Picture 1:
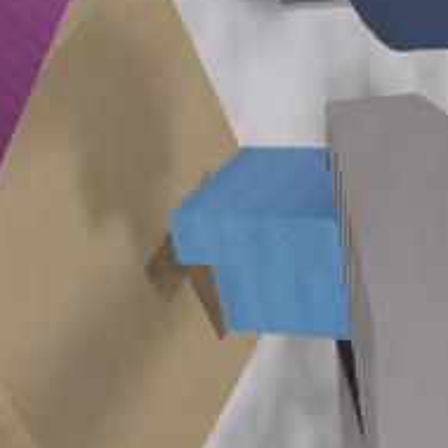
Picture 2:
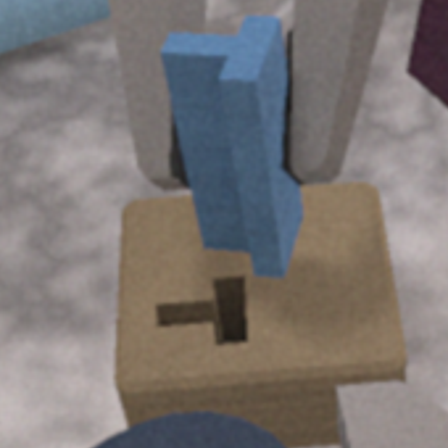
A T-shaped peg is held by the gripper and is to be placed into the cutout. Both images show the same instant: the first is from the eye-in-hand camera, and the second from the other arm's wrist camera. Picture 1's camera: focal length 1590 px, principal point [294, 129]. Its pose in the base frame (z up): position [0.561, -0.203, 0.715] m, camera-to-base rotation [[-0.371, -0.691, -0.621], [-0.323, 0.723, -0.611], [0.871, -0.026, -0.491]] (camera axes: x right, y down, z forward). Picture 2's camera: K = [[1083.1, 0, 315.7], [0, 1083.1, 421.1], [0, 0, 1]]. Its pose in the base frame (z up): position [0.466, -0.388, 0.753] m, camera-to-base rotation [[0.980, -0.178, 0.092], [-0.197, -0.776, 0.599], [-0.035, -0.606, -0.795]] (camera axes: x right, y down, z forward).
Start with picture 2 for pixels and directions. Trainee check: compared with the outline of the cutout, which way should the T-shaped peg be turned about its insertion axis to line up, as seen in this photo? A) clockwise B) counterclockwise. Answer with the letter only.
B

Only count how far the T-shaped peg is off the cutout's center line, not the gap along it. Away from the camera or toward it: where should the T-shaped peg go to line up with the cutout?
Toward it

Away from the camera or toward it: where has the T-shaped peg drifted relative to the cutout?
Away from it

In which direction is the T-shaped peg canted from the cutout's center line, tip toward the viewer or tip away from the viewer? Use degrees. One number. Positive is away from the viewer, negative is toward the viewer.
-1
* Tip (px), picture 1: [222, 249]
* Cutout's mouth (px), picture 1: [205, 272]
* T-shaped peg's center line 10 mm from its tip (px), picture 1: [331, 255]
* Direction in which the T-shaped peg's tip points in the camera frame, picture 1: [-0.88, -0.01, 0.47]
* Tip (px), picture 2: [250, 242]
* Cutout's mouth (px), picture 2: [200, 312]
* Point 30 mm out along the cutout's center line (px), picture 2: [171, 145]
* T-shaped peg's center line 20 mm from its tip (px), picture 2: [230, 128]
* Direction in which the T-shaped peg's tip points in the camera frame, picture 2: [0.08, 0.61, 0.79]
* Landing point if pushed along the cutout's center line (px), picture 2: [254, 280]
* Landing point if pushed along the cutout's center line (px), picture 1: [144, 248]

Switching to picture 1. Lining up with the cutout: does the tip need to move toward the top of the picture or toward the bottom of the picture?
Down

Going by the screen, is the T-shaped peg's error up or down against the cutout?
The error is up on the screen.
